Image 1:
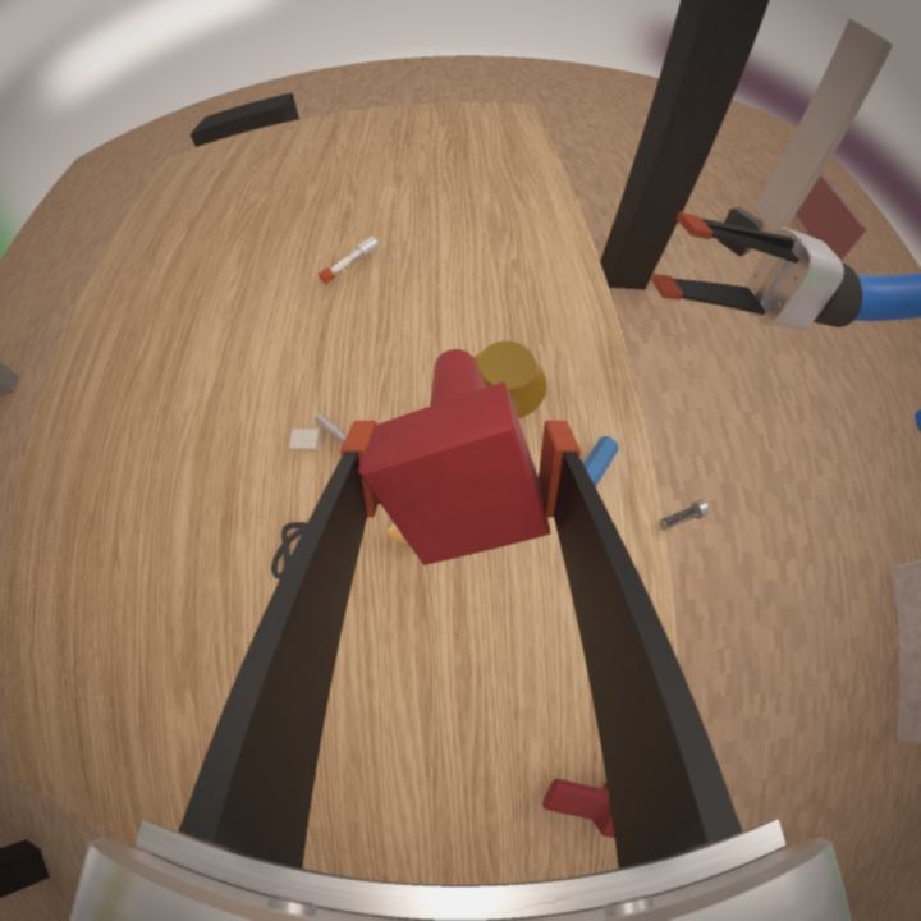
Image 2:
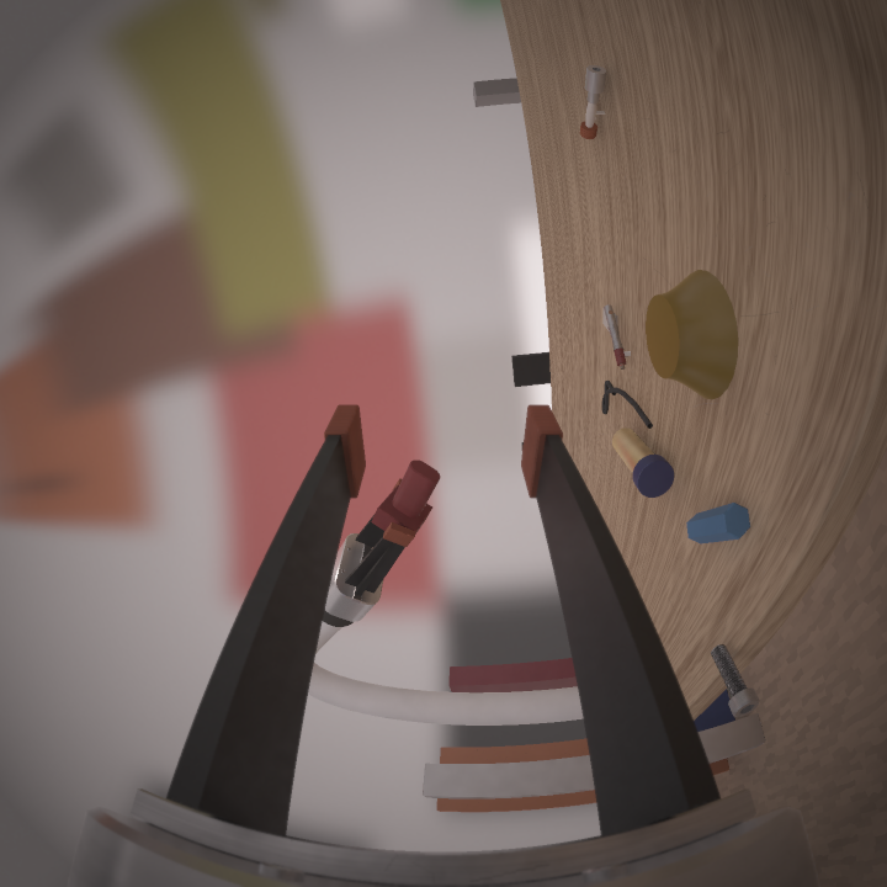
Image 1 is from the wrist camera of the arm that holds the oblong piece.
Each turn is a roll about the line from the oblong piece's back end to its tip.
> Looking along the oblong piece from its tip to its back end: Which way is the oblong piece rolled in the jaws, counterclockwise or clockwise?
clockwise
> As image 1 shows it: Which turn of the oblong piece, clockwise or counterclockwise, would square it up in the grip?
clockwise
